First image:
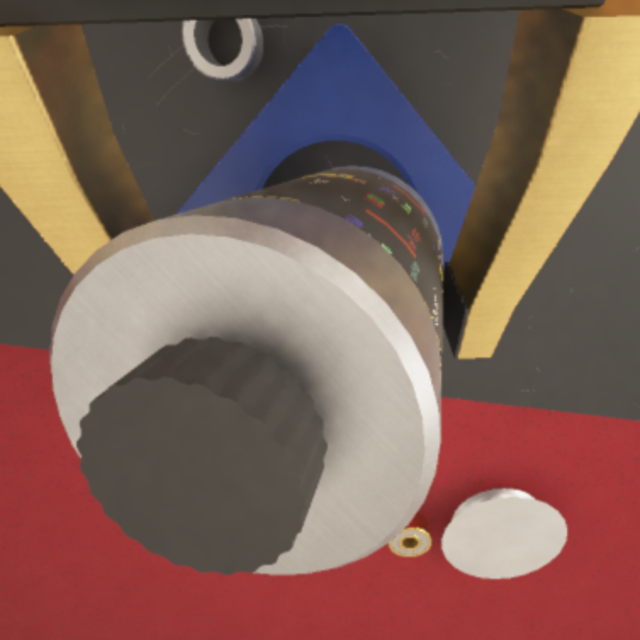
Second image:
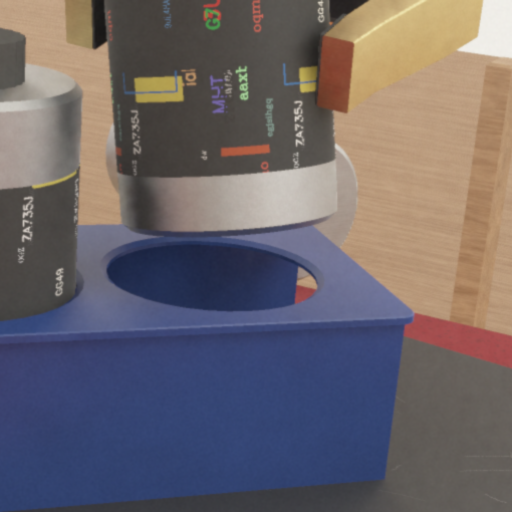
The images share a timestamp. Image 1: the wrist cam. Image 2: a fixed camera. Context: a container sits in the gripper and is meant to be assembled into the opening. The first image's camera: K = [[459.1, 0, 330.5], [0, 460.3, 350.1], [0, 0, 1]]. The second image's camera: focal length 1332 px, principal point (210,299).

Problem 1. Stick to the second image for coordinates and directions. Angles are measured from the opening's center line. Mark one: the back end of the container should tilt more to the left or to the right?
right

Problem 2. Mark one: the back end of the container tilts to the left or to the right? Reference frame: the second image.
left

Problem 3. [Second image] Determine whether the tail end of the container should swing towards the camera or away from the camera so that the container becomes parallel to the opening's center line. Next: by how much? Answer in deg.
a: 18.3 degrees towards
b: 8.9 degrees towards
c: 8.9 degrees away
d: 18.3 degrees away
b

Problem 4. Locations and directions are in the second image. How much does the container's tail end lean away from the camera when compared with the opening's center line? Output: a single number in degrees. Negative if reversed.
8.9

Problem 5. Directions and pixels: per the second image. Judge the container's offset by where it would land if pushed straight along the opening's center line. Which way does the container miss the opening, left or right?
right

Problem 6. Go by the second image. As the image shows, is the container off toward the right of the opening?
Yes

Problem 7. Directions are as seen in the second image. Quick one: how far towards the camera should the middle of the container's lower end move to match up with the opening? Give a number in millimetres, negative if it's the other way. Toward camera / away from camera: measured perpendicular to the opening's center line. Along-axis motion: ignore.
-8

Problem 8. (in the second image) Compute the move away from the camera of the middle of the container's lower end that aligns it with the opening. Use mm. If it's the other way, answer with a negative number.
8
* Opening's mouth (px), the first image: (335,229)
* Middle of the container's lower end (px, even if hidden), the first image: (353,258)
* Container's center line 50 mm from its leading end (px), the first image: (321,302)
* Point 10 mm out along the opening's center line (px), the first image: (334,236)
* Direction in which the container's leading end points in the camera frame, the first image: [0.22, -0.41, 0.88]
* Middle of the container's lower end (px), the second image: (229,220)
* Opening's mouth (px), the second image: (212,270)
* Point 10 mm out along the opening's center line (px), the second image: (214,239)
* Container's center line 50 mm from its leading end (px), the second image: (219,48)
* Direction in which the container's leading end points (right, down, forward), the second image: [0.06, 0.98, 0.20]
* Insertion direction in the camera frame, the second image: [-0.07, 0.93, 0.35]
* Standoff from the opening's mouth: 19 mm
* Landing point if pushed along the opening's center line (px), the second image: (224,280)
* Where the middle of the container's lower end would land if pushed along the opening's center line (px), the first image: (353,243)

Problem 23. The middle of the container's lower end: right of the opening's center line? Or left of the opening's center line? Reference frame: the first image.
Right
